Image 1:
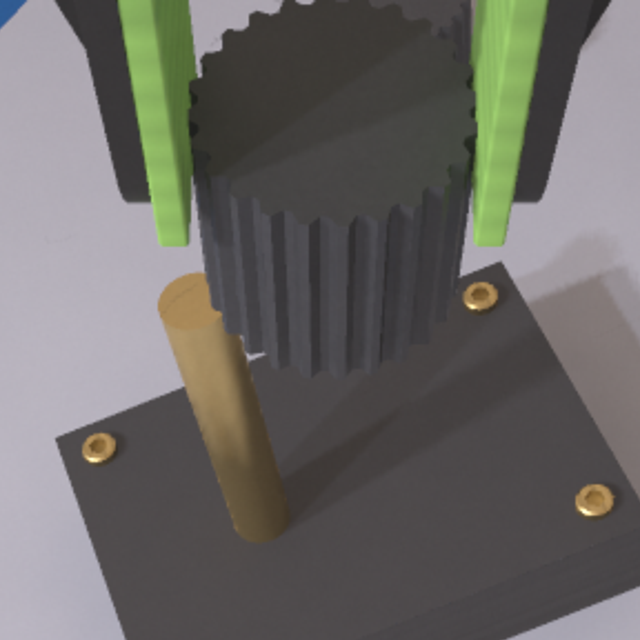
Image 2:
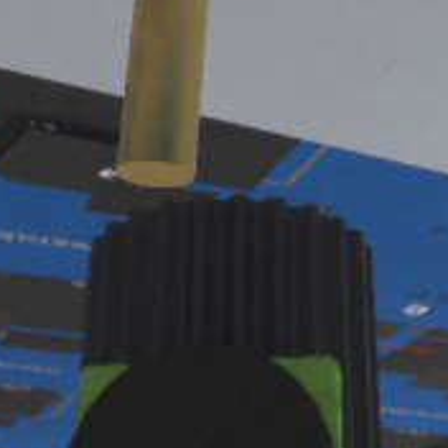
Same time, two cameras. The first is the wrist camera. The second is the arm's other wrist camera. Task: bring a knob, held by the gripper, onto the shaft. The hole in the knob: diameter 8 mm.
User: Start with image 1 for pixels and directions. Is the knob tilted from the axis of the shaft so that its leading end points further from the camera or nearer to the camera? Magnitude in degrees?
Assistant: Further, 6 degrees
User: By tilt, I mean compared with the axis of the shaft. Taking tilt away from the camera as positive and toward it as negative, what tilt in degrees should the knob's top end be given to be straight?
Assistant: +6°
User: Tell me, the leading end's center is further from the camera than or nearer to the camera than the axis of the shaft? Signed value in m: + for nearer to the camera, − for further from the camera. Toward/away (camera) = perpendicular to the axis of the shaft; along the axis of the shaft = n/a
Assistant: 0.014
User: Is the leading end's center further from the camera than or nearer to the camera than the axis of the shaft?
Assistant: Nearer
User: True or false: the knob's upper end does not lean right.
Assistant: false
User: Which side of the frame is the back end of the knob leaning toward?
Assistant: Right
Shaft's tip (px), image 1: (193, 301)
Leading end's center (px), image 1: (332, 272)
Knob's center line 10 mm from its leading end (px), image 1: (332, 188)
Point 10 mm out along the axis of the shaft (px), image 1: (169, 226)
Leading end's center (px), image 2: (231, 258)
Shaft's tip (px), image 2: (155, 174)
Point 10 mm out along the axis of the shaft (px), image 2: (145, 277)
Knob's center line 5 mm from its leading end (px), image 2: (230, 318)
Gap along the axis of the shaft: 0.013 m
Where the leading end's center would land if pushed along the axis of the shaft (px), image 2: (240, 110)
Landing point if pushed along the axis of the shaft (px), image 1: (349, 367)
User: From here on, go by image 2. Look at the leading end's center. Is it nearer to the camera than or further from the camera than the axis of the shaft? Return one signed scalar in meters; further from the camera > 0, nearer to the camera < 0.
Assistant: -0.018
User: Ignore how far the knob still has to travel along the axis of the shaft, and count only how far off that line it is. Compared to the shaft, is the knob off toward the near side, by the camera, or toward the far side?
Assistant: Toward the near side, 18 mm.
